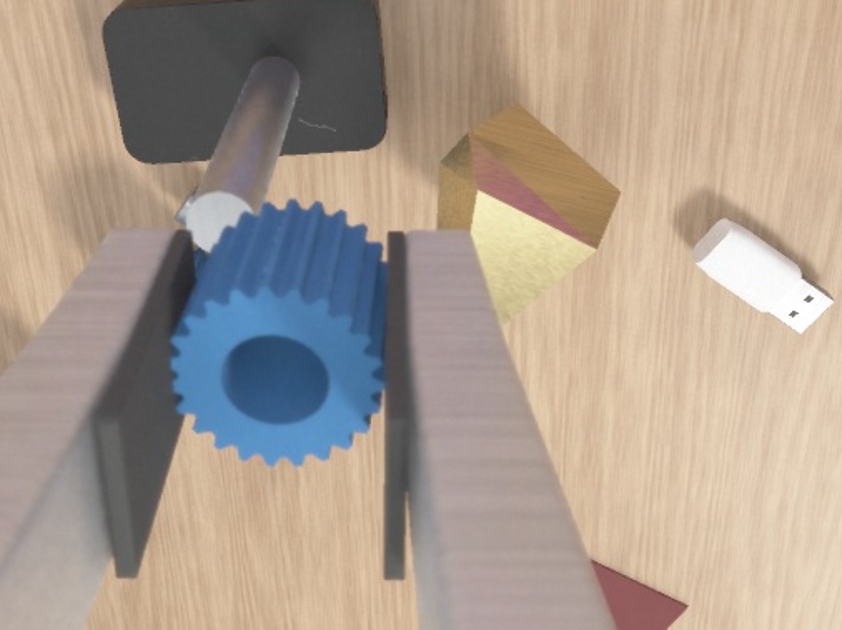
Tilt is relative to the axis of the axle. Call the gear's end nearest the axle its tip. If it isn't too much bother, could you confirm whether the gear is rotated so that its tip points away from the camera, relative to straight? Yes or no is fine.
No

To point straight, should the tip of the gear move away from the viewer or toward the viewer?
away

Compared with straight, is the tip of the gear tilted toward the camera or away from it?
The tip is tilted 2° toward the camera.

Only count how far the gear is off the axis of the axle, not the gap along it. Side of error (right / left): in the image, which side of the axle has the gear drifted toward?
Right

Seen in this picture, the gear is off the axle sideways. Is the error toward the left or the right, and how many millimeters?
Toward the right, 13.5 mm

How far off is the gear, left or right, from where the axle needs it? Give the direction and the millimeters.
13.5 mm right

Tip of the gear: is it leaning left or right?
Right.

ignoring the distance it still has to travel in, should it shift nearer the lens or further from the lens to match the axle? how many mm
further from the lens, 7.5 mm

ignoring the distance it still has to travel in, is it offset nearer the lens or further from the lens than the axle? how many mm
nearer the lens, 7.5 mm

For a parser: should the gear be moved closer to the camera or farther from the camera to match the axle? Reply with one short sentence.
It should be moved farther from the camera.
